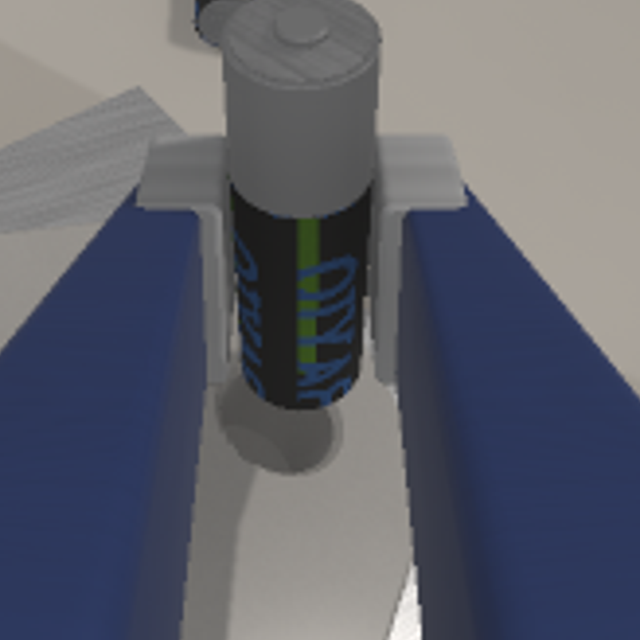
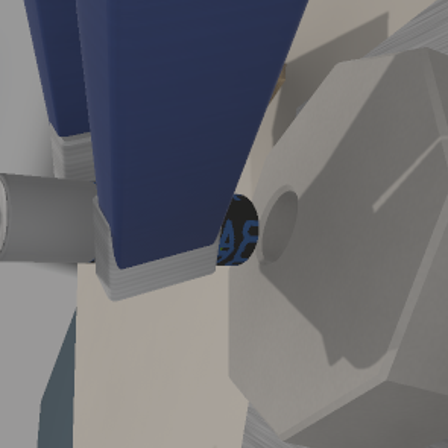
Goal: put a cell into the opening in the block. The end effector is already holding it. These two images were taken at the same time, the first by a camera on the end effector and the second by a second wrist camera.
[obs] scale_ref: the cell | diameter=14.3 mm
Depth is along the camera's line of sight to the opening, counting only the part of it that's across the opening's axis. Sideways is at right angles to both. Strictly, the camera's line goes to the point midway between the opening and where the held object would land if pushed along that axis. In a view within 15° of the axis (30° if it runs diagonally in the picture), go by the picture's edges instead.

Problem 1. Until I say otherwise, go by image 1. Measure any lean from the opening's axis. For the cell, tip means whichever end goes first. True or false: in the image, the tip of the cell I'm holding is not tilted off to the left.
True

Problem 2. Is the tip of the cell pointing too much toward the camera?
No

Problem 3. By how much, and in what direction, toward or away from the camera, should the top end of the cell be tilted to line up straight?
11° away from the camera

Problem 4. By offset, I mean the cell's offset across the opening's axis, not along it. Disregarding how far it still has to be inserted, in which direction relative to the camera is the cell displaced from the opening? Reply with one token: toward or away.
away

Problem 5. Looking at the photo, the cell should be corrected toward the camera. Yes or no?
Yes
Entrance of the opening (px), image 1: [280, 416]
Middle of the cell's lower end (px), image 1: [301, 362]
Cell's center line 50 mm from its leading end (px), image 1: [301, 33]
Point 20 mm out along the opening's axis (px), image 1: [344, 323]
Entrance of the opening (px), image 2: [275, 225]
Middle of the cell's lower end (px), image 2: [236, 230]
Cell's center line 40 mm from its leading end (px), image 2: [51, 220]
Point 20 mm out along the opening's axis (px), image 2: [182, 198]
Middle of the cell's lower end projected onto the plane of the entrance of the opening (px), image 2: [267, 239]
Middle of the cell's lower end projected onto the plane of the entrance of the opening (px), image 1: [280, 392]

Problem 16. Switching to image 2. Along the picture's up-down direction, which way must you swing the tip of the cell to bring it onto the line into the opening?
Downward

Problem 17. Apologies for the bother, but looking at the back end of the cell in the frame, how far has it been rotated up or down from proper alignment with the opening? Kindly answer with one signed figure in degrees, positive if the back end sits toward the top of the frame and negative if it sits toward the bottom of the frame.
-10°
